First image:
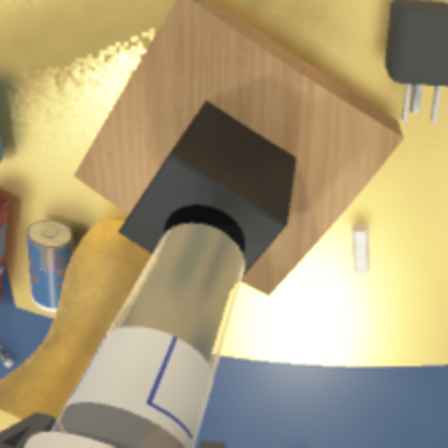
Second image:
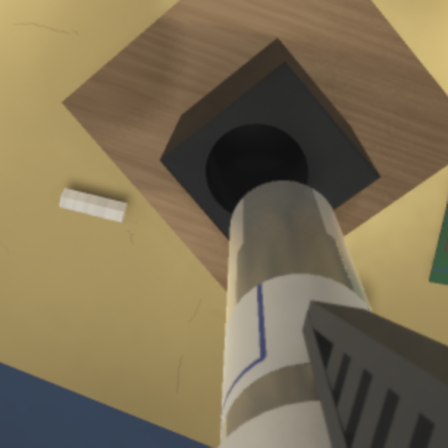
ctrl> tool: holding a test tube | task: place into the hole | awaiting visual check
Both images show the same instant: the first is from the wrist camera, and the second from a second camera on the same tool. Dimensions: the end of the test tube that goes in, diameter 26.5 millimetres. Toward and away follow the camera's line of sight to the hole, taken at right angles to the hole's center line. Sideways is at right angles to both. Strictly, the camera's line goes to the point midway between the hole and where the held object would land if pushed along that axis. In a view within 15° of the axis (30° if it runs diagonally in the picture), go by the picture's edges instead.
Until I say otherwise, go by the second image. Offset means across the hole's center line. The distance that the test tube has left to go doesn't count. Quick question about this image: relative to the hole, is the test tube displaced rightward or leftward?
It's displaced rightward.
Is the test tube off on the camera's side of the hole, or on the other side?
the other side
